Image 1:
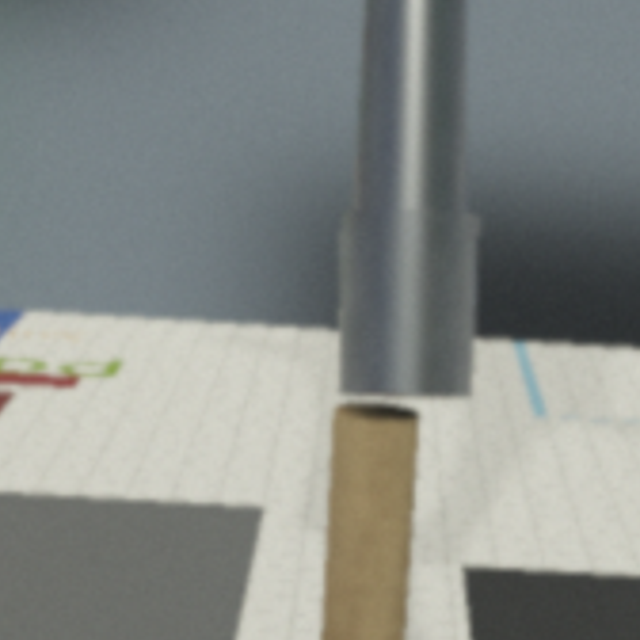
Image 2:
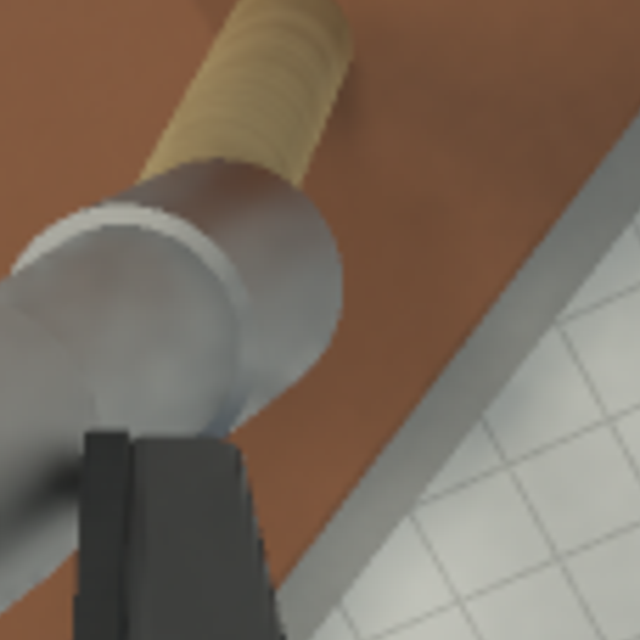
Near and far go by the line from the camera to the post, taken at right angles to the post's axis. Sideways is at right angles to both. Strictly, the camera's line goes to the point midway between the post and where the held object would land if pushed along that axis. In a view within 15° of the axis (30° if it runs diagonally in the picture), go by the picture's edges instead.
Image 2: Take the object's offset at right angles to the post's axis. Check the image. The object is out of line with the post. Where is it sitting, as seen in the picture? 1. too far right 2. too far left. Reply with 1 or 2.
1
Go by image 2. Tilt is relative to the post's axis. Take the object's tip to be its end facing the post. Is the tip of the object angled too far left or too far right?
Too far right
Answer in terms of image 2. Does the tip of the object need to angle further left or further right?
Further left
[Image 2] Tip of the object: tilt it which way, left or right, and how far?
10° to the left
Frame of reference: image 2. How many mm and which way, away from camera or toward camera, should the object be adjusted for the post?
2 mm away from the camera.
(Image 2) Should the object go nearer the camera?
No
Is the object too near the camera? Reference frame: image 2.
Yes
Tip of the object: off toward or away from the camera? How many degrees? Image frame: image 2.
Away, 6°
